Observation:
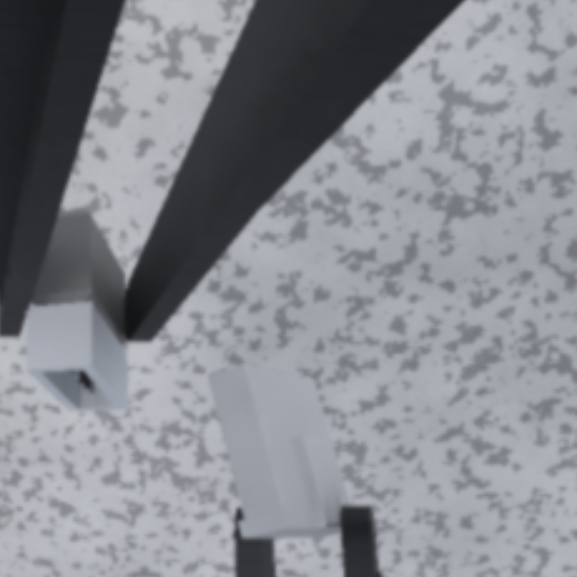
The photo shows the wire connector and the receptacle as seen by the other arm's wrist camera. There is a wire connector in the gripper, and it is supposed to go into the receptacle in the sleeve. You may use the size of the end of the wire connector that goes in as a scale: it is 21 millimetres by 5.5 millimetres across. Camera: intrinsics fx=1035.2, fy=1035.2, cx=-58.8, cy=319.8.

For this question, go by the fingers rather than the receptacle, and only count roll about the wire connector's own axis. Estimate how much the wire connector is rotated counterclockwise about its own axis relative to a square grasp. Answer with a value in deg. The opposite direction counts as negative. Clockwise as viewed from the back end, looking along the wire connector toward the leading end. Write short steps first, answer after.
Across its leading end, its midline runs from [244, 382] to [282, 370]
Square in the fingers, that would run from [242, 381] to [283, 371]
So it's rolled about 17° counterclockwise
So: 17
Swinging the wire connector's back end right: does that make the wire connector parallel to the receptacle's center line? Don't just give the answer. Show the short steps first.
Leading end at [262, 376]
20 mm back along its center line: [304, 528]
If it were straight, that would be at [272, 530]
The difference has a component of 32.1 px right
At about 8.37 px/mm, that's 32.1 / 8.37 = 3.8 mm
Its back end leans asin(3.8 / 20) = 11° that way, so its leading end points left
So: no
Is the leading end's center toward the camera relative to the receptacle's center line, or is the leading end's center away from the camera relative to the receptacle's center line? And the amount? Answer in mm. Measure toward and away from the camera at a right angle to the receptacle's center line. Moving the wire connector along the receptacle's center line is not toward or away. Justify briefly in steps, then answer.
Leading end at [262, 376], receptacle at [80, 390]
Gap along the axis ≈ 1.9 mm
Pushed straight in, it lands at [261, 362]
Its miss has a component of 24.4 px toward the camera
Scale that way ≈ 1.95 px/mm
Offset = 24.4 / 1.95 = 12.5 mm
So: toward, 12.5 mm
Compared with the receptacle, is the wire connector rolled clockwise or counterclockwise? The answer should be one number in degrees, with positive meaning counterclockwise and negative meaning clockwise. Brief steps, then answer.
Across its leading end, its midline runs from [244, 382] to [282, 370]
Matched to the receptacle, that would run from [241, 381] to [284, 371]
So it's rolled about 22° counterclockwise
So: 22
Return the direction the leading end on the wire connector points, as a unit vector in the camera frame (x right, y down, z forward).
[-0.15, -0.93, 0.33]
